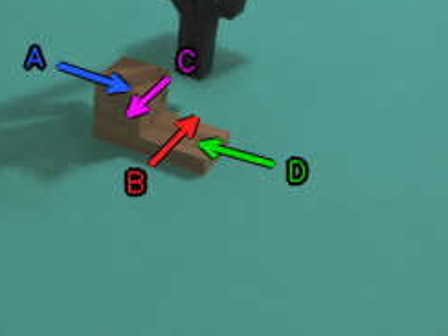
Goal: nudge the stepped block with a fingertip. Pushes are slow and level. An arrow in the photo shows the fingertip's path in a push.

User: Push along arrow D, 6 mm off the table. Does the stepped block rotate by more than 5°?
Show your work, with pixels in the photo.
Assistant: The push goes from (271, 164) to (202, 144).
In the photo, it goes mostly left.
The center of mass is at (145, 115). Projected to the push's height, it's at (144, 128).
The push's line passes through the center of mass.
Pushing left, through the center of mass, slides it with almost no turn.
Answer: No.
